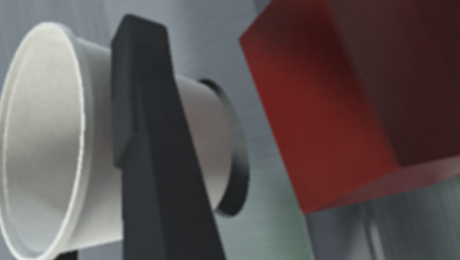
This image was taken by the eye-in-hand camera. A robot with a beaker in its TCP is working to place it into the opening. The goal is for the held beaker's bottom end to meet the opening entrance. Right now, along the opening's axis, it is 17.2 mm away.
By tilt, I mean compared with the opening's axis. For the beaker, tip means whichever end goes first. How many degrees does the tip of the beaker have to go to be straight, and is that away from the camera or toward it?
11.5°, toward the camera

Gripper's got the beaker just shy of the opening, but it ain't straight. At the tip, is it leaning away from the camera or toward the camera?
Away

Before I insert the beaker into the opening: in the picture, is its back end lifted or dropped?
Lifted

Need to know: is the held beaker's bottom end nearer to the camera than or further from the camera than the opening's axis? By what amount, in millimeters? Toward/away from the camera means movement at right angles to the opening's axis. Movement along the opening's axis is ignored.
Nearer, 22.7 mm

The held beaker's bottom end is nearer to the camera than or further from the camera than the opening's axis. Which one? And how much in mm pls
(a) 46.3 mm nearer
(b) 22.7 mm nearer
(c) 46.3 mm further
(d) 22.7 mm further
b

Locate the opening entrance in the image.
(212, 147)

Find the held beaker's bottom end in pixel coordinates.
(188, 151)

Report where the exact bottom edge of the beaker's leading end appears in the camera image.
(190, 223)

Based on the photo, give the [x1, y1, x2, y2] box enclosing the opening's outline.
[182, 78, 249, 217]

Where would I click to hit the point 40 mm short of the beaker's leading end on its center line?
(32, 140)

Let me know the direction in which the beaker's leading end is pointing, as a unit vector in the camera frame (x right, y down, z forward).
[0.90, 0.11, 0.42]

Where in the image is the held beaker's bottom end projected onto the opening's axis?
(155, 158)

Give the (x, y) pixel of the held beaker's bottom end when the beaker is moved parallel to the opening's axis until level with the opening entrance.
(252, 140)

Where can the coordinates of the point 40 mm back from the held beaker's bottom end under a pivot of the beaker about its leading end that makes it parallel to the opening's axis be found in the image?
(25, 182)

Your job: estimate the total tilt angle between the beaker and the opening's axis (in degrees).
16.7°
